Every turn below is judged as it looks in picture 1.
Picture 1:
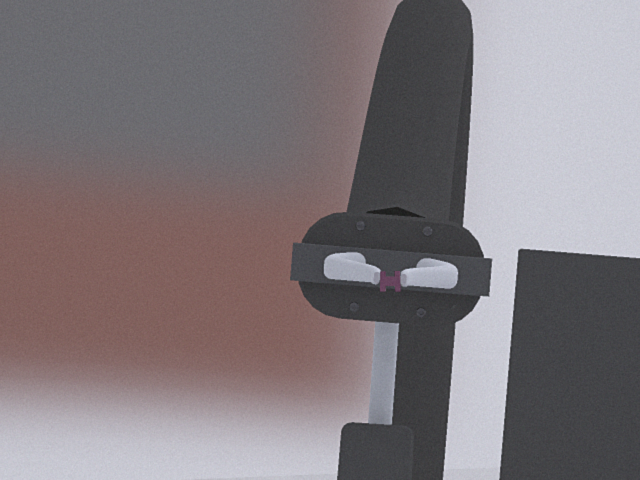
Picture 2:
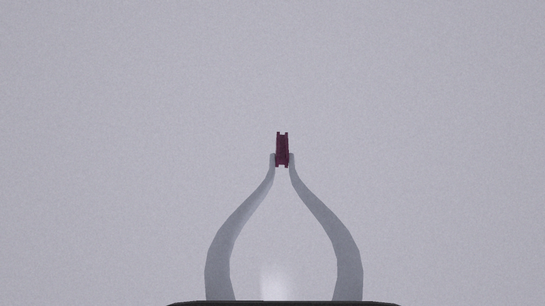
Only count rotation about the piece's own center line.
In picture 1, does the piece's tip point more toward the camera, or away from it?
toward

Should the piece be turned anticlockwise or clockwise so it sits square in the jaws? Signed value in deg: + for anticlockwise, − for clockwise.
-6

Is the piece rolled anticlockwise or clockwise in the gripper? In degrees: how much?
6 degrees anticlockwise
